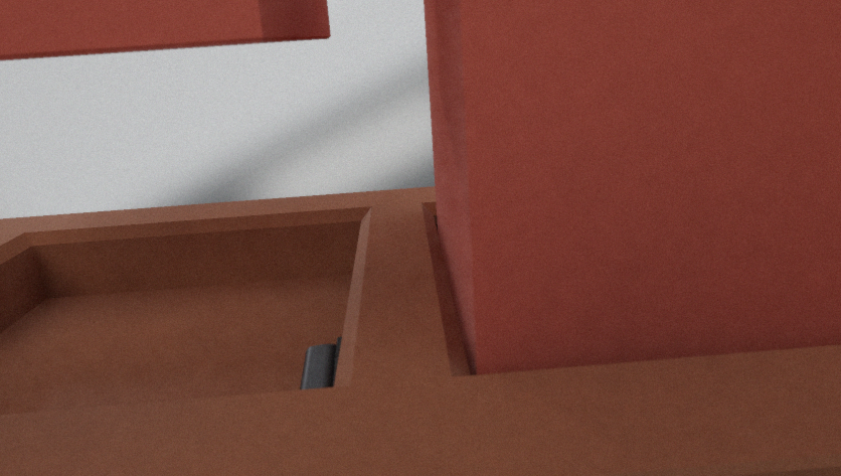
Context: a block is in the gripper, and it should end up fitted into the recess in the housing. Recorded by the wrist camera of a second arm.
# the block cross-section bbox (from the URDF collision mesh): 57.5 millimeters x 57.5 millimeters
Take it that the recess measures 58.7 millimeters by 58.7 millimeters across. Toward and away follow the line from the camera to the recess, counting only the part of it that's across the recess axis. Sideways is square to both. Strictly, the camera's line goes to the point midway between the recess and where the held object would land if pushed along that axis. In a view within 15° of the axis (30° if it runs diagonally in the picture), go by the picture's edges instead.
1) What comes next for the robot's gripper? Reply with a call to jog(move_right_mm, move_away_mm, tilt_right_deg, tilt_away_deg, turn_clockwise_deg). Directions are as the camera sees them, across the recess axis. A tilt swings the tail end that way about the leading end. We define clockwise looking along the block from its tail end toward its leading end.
jog(2.1, 1.8, 0, 0, 0)
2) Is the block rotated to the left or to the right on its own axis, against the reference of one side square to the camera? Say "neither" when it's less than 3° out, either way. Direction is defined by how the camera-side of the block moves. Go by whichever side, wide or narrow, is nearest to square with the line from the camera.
left
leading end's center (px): [63, 56]
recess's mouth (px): [132, 283]
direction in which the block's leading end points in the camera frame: [0.06, 0.95, 0.30]
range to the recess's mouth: 9.5 cm
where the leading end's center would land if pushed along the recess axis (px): [116, 291]
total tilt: 0°
